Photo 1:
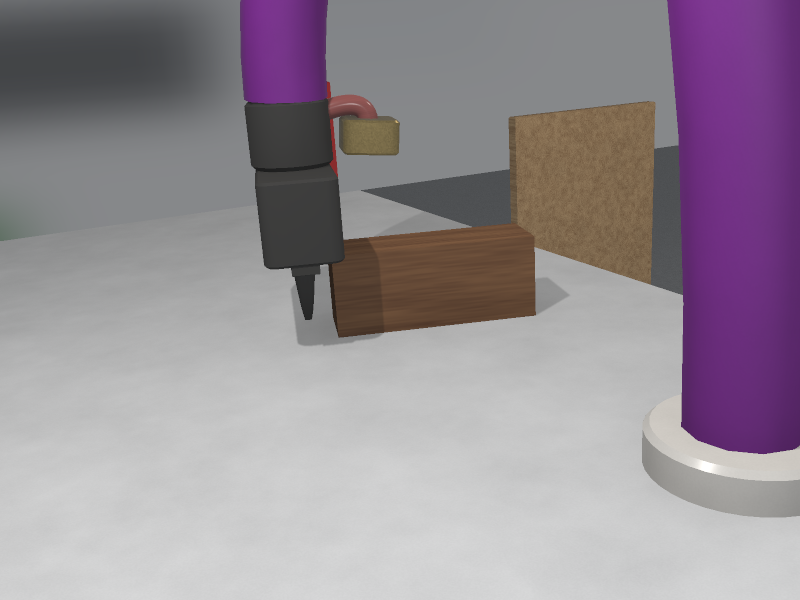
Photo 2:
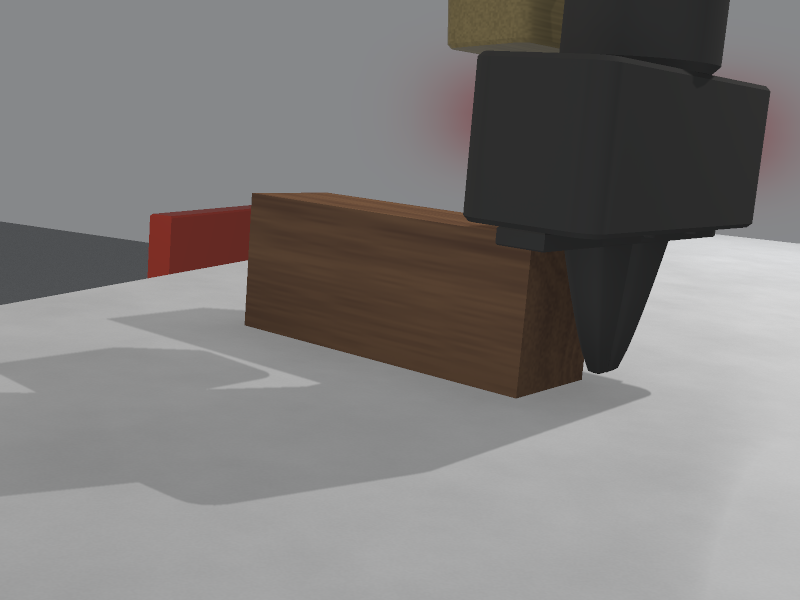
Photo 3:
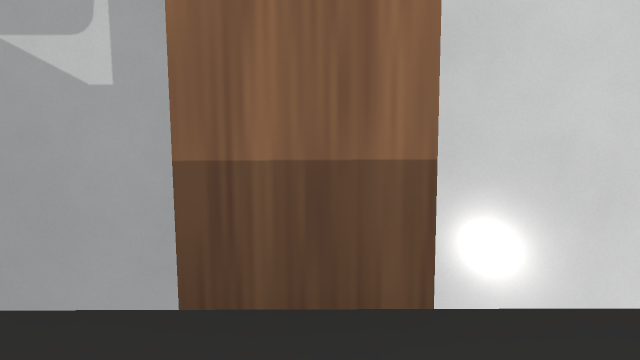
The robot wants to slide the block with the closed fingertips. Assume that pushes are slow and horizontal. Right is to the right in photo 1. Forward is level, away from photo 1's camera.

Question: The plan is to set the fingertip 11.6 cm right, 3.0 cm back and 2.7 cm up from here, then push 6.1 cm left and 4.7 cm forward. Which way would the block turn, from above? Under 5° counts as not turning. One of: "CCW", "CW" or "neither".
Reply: CW
